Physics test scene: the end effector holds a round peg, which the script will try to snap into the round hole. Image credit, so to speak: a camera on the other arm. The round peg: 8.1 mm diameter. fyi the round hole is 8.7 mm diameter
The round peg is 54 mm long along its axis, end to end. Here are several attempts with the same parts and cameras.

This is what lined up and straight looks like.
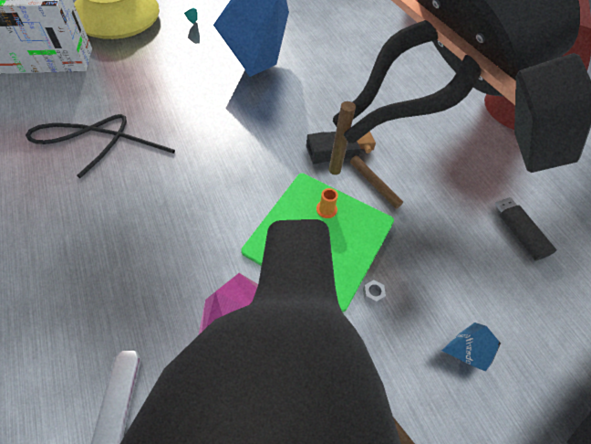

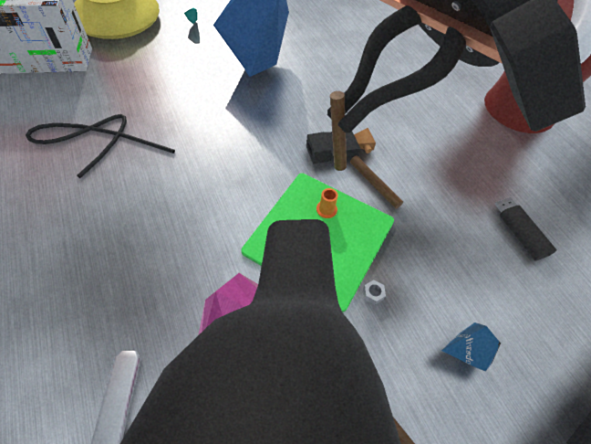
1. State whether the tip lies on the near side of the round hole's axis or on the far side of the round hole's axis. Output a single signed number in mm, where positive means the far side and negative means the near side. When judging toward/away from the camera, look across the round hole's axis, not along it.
+2.6
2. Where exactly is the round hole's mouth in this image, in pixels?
(329, 194)

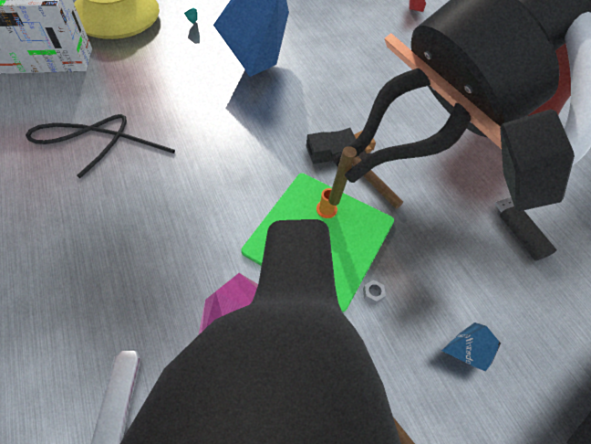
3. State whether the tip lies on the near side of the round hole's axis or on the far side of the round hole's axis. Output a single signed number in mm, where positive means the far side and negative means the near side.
-4.9
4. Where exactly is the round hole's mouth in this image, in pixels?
(329, 194)

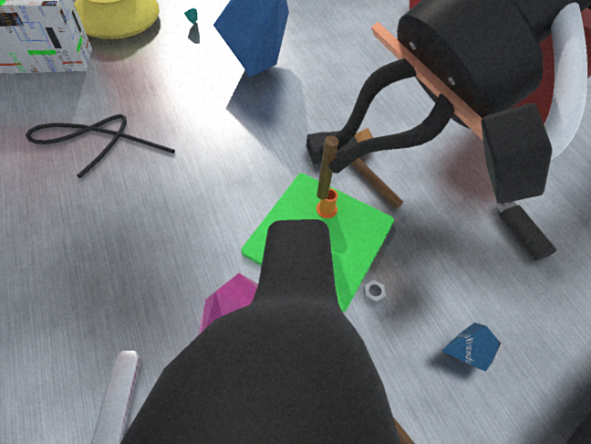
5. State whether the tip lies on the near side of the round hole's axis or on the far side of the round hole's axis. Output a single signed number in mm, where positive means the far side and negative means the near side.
-4.3
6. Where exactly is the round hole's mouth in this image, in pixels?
(329, 194)

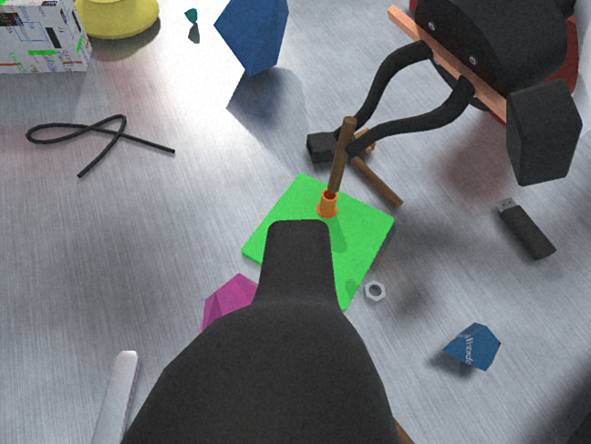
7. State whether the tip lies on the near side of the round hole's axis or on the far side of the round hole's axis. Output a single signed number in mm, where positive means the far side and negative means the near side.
-5.3
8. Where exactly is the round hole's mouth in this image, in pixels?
(329, 194)

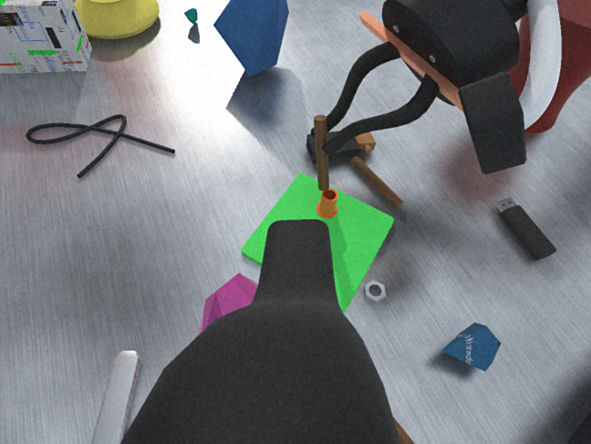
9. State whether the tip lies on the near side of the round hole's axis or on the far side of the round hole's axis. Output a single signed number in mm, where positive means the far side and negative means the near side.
+3.5
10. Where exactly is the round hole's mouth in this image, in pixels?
(329, 194)

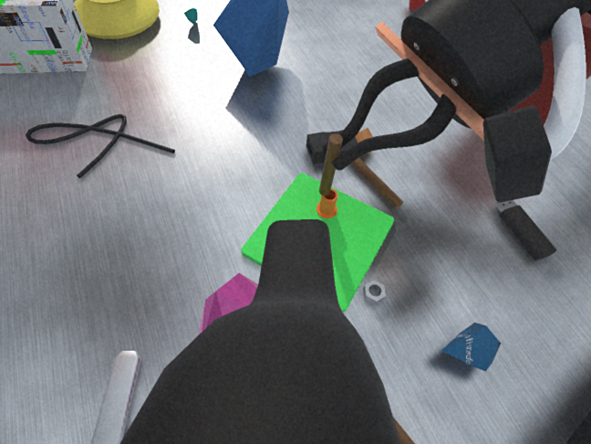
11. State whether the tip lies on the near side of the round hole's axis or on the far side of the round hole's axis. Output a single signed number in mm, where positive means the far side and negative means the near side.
+1.1
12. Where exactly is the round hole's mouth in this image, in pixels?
(329, 194)

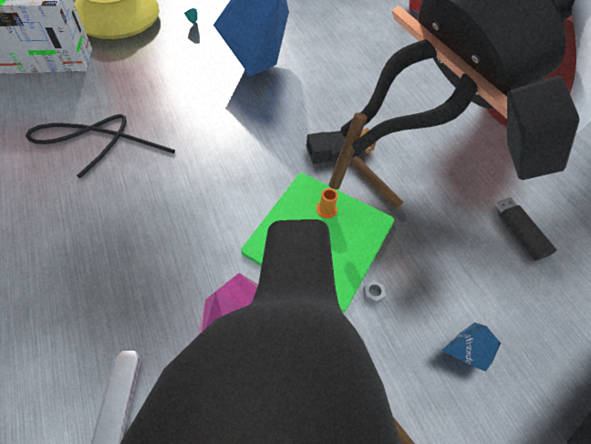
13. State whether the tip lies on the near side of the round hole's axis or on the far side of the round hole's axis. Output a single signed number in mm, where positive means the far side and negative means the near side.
+0.5
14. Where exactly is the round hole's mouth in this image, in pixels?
(329, 194)
